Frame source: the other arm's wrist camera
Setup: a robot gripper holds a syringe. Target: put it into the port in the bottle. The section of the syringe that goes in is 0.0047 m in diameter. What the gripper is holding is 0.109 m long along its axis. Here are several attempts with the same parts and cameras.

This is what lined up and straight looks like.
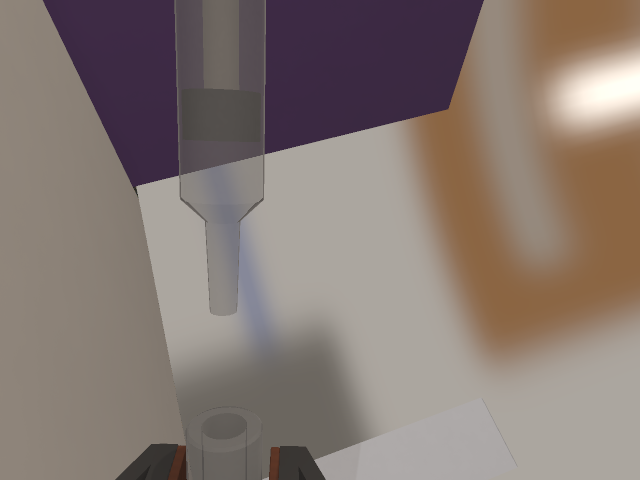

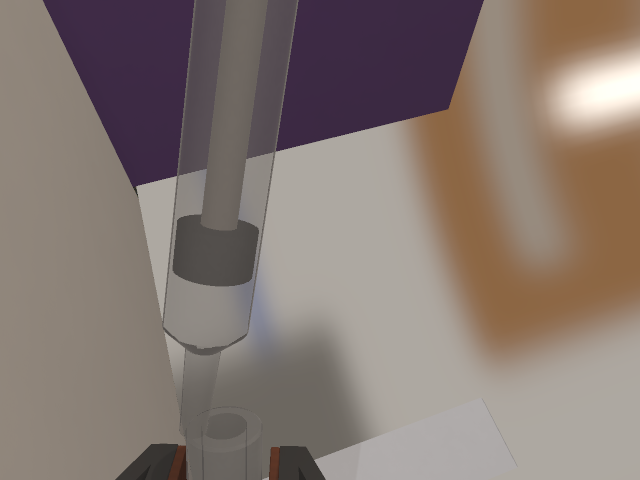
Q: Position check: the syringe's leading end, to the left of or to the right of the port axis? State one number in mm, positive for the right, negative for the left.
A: -4.4
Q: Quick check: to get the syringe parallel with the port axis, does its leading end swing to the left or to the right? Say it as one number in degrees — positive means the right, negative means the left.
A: 7
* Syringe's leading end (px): (193, 429)

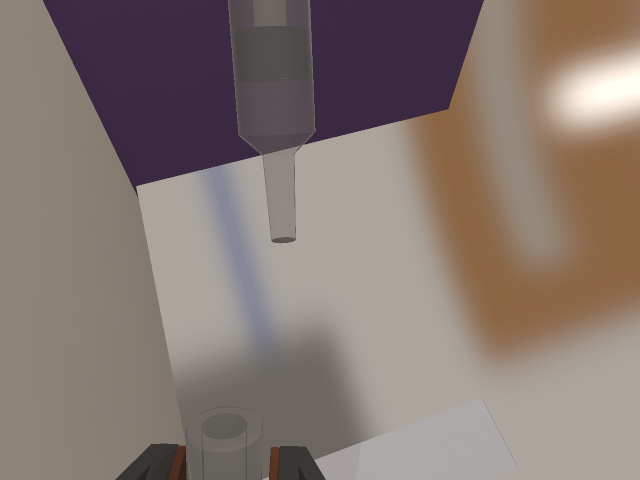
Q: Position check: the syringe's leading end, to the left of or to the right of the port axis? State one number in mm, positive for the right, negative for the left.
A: 8.6
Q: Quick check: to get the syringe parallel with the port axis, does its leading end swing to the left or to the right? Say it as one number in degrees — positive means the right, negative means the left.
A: -4
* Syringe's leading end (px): (283, 240)

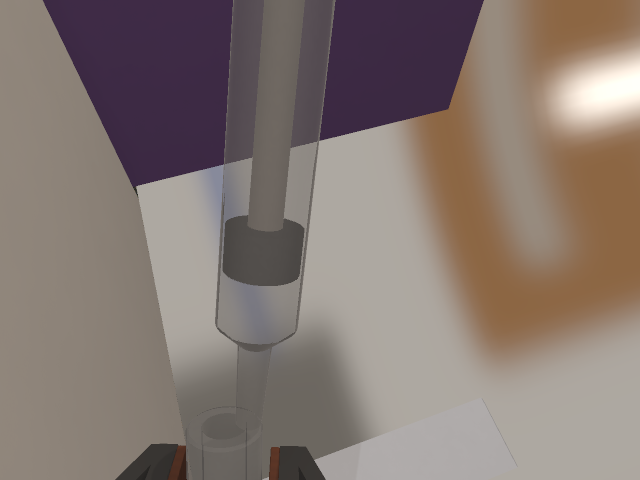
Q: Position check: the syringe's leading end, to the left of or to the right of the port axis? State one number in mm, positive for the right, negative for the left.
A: 3.4
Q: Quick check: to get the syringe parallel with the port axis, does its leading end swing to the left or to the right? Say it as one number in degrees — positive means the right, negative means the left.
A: 4
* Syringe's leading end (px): (248, 421)
